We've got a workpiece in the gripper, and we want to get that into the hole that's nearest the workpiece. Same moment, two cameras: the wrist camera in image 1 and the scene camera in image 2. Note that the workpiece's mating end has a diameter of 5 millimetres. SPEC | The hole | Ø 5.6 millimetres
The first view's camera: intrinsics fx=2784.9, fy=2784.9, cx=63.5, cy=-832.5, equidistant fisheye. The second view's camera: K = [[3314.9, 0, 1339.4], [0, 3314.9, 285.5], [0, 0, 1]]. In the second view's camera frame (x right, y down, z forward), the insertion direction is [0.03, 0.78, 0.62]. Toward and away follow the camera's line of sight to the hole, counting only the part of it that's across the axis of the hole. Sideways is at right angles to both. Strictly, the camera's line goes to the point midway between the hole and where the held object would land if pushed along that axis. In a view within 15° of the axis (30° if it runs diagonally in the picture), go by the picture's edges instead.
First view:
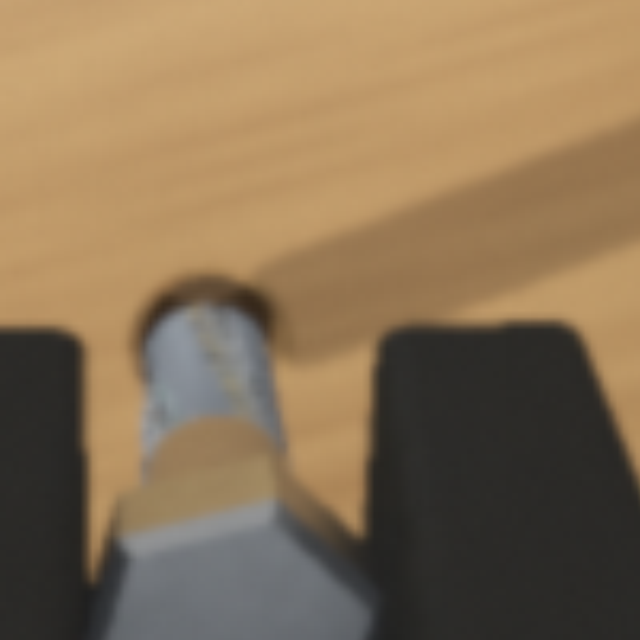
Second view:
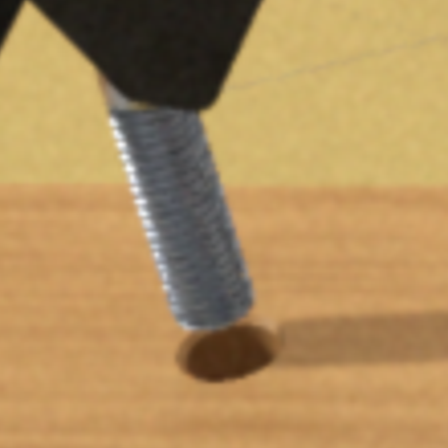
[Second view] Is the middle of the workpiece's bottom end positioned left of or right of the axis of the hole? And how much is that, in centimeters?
0.0 cm
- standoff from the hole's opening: 0.3 cm
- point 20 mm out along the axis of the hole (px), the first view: [227, 488]
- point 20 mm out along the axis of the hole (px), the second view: [147, 78]
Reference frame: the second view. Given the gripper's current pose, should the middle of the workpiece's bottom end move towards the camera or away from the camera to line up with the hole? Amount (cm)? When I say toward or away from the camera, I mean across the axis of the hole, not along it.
0.0 cm
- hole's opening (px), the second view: [230, 347]
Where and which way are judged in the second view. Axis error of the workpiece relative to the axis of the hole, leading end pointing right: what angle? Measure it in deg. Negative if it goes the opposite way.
0
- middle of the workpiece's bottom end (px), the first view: [205, 362]
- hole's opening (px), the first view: [211, 344]
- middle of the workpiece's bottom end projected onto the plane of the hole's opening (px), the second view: [226, 346]
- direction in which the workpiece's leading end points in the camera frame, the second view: [0.03, 0.78, 0.62]
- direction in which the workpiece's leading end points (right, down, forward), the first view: [0.03, 0.18, 0.98]
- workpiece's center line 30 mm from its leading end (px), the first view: [230, 617]
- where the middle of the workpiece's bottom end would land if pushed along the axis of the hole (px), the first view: [204, 344]
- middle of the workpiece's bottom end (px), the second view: [215, 308]
